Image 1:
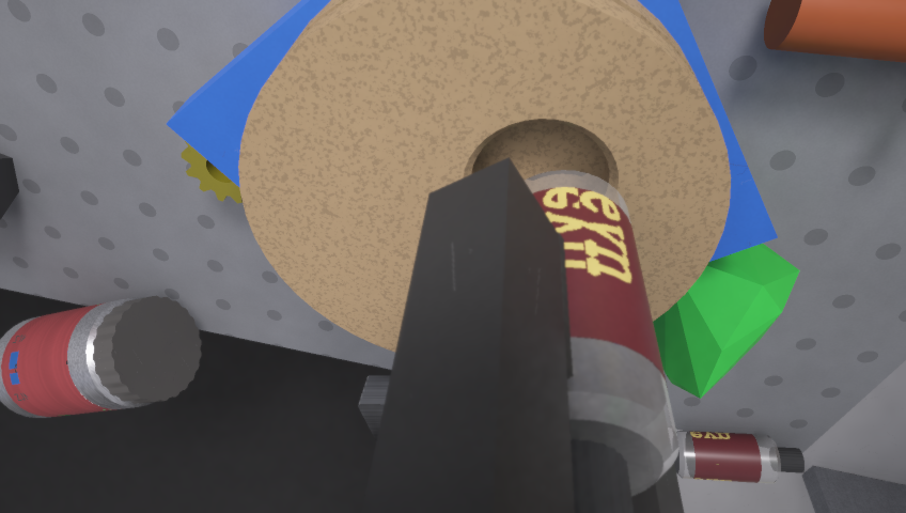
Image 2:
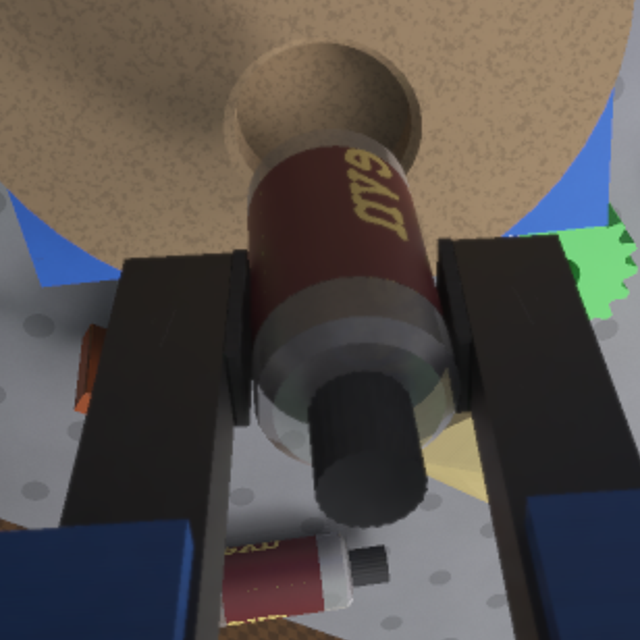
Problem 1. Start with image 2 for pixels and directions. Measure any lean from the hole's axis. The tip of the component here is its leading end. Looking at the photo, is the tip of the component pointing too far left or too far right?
It's pointing too far left.

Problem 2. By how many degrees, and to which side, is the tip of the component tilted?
3° to the left

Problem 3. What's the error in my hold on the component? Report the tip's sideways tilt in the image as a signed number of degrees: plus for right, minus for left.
-3°

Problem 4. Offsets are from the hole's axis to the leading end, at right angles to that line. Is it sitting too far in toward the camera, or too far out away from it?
Too far out away from it

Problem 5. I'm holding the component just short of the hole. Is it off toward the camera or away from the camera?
It's off away from the camera.

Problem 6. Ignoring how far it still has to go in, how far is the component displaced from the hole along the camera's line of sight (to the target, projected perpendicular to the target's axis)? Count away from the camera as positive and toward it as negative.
+3.9 mm
